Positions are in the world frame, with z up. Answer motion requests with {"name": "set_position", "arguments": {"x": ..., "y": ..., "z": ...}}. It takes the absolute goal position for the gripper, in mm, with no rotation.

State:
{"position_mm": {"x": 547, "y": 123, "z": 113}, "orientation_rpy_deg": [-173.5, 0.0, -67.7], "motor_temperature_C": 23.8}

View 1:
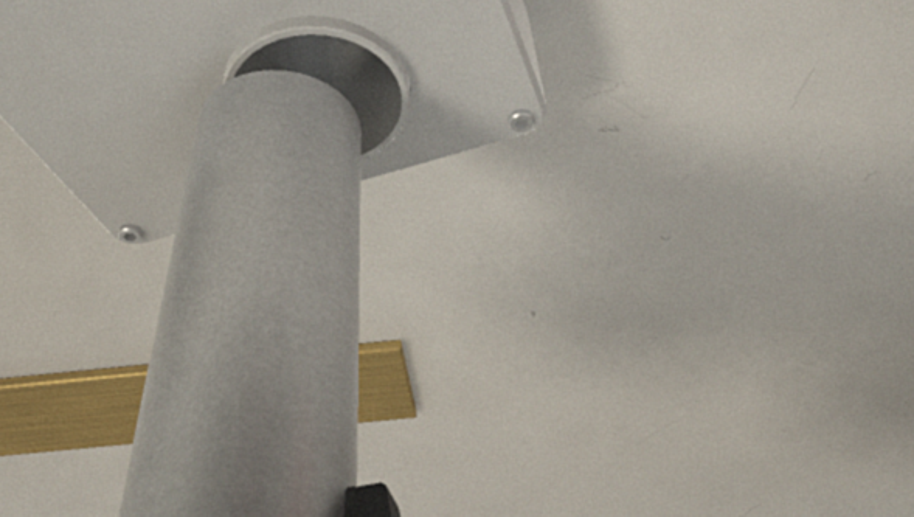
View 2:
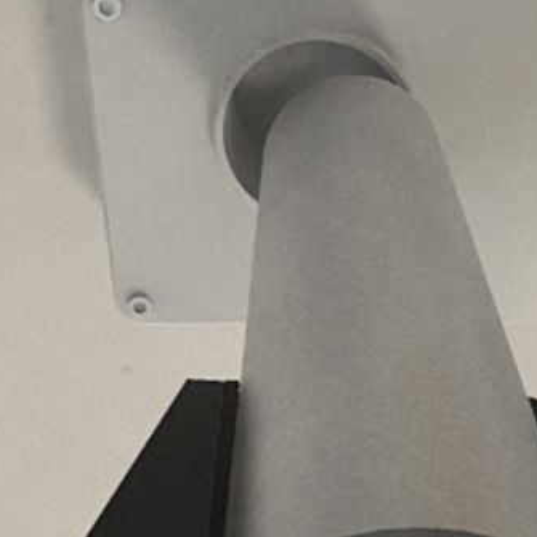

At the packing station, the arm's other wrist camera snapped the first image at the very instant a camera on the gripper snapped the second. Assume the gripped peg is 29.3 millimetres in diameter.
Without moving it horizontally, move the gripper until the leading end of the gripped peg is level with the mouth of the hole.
{"name": "set_position", "arguments": {"x": 547, "y": 123, "z": 105}}
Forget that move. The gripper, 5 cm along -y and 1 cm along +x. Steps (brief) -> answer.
Now at {"x": 547, "y": 123, "z": 113}
Move by {"x": 10, "y": -50, "z": 0}
x: 547 + 10 = 557
y: 123 - 50 = 73
z: 113 + 0 = 113
Final answer: {"name": "set_position", "arguments": {"x": 557, "y": 73, "z": 113}}
